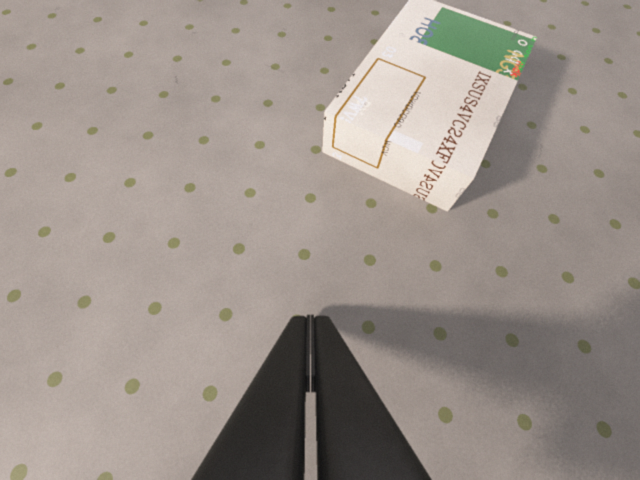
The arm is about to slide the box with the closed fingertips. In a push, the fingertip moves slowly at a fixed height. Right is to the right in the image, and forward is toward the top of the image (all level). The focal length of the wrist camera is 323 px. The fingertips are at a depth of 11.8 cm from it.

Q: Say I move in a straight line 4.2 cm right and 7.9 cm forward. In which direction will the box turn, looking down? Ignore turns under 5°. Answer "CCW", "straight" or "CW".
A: straight
